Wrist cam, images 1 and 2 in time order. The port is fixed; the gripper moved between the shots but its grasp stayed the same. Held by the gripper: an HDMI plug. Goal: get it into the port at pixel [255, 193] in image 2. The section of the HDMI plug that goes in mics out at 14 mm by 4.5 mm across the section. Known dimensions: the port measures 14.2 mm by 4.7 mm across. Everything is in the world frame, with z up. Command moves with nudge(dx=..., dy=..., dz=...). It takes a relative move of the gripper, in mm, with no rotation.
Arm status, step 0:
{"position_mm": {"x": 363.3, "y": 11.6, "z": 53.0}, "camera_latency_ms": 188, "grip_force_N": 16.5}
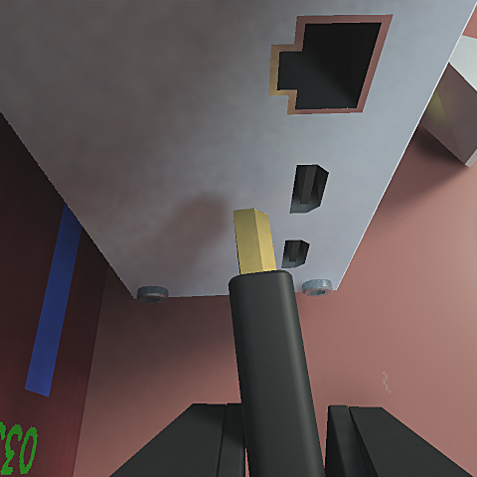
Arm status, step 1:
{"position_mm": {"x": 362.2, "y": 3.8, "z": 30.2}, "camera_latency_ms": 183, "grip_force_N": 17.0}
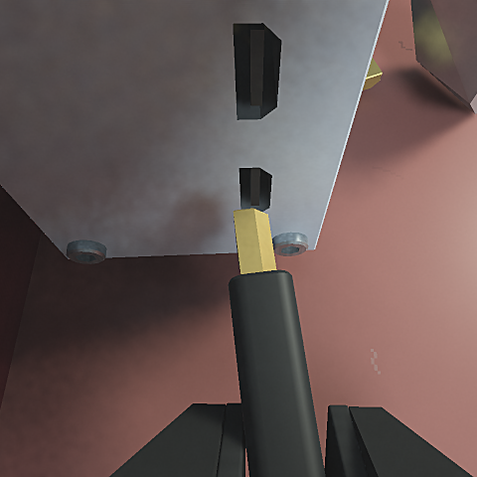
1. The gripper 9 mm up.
nudge(dx=0.0, dy=0.0, dz=9.0)
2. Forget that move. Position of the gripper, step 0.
{"x": 363.3, "y": 11.6, "z": 53.0}
